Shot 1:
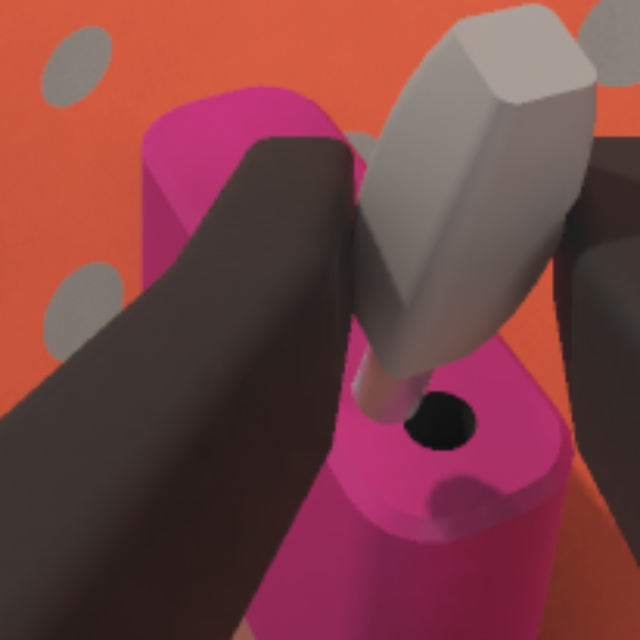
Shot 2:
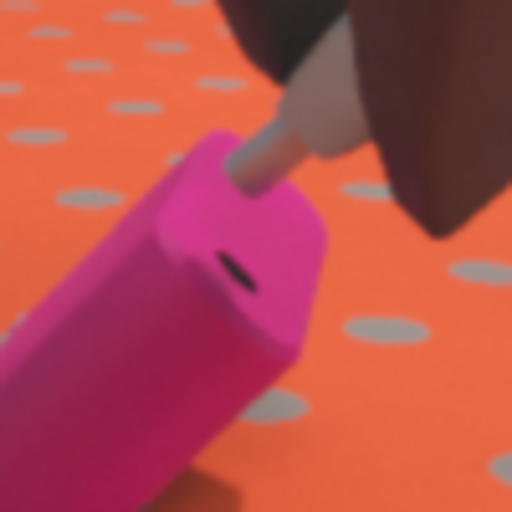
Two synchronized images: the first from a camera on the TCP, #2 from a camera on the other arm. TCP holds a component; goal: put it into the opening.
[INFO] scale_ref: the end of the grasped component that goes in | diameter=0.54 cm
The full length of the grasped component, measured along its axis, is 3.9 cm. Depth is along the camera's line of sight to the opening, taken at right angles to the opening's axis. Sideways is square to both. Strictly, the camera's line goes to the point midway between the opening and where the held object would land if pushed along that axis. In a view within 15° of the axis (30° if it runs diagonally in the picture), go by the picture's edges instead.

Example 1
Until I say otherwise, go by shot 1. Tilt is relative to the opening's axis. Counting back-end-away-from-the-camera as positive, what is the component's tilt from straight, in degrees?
-9 degrees
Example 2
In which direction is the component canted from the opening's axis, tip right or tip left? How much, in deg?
Left, 9°
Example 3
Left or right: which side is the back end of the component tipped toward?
Right
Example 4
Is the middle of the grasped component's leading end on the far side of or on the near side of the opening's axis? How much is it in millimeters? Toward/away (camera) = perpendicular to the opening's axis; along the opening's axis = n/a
Near side, 4.9 mm
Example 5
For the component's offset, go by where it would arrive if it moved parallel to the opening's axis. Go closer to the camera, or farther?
Farther.
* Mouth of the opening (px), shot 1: (439, 420)
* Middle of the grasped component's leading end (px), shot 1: (385, 394)
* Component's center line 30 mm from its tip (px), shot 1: (487, 144)
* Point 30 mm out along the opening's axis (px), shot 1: (479, 133)
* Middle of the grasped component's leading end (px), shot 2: (242, 179)
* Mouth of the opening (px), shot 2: (237, 272)
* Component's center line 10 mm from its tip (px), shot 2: (313, 119)
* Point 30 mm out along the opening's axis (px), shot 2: (453, 67)
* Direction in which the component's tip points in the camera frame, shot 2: [-0.67, 0.47, 0.58]
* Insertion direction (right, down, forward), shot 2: [-0.69, 0.61, 0.40]
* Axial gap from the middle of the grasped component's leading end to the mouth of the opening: 7.5 mm
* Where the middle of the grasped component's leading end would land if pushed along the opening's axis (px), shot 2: (189, 231)
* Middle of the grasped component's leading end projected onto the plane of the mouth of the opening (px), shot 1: (378, 461)
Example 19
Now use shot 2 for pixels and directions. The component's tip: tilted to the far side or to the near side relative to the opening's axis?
Far side
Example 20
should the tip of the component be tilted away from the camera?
no
